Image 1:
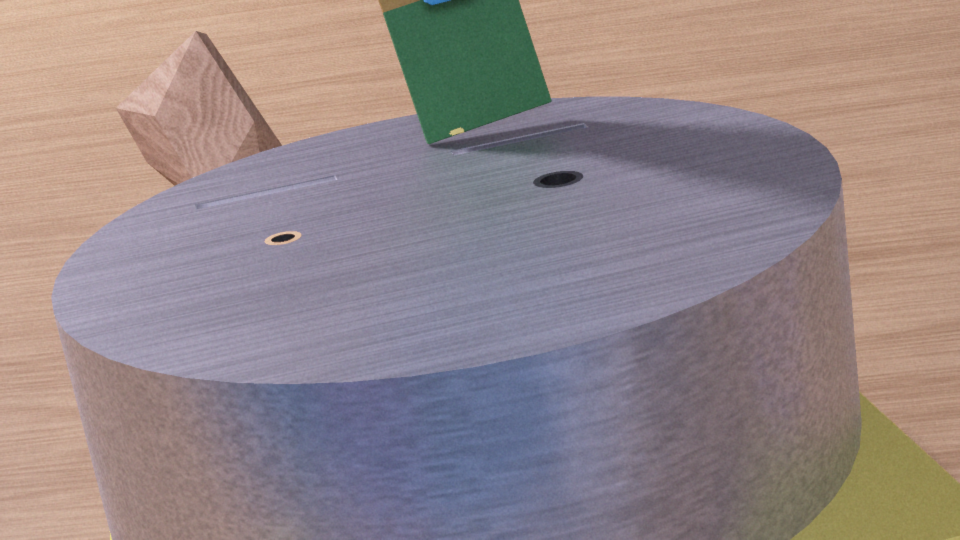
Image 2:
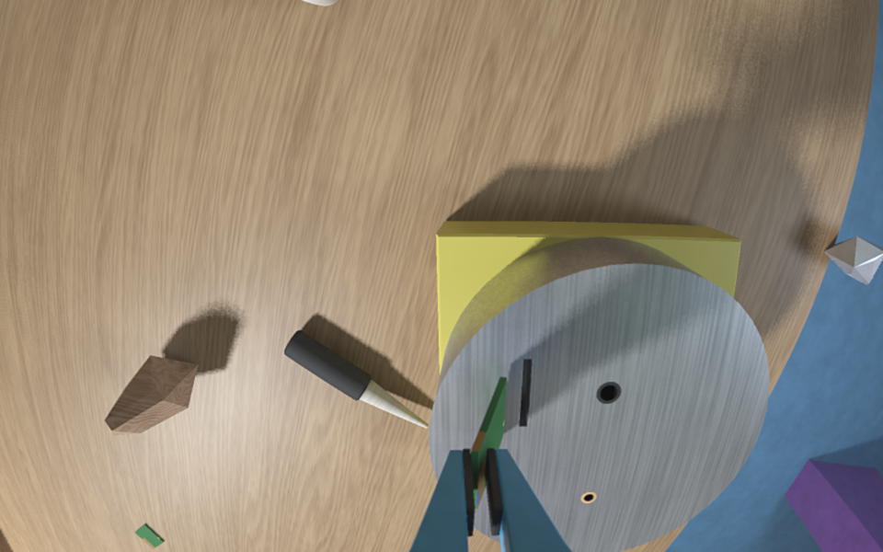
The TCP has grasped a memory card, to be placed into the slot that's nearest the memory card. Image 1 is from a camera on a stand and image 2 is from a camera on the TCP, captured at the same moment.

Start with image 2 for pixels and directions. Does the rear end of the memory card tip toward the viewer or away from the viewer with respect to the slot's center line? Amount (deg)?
away, 6°
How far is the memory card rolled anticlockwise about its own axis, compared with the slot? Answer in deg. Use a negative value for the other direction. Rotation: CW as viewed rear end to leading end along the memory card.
-1
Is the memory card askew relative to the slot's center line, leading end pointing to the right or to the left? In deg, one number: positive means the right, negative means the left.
15
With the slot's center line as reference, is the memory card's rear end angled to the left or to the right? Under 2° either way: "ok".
left
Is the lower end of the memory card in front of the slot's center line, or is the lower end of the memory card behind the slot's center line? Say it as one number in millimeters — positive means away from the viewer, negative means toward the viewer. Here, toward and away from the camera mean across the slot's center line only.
3
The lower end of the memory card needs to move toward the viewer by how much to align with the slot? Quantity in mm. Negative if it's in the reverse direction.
3
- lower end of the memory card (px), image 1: (489, 123)
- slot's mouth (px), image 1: (519, 139)
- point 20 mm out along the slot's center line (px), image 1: (503, 30)
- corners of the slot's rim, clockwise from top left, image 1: (451, 151), (583, 123), (587, 127), (454, 154)
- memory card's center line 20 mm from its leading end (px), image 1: (454, 17)
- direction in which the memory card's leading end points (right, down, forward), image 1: [0.32, 0.94, 0.14]
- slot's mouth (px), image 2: (525, 394)
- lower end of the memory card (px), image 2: (502, 407)
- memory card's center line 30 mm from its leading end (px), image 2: (476, 476)
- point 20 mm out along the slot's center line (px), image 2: (530, 431)
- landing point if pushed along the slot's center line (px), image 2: (501, 404)
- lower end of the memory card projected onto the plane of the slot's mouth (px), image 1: (491, 133)
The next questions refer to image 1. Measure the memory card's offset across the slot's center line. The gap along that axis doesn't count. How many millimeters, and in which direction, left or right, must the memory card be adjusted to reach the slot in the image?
5 mm, right
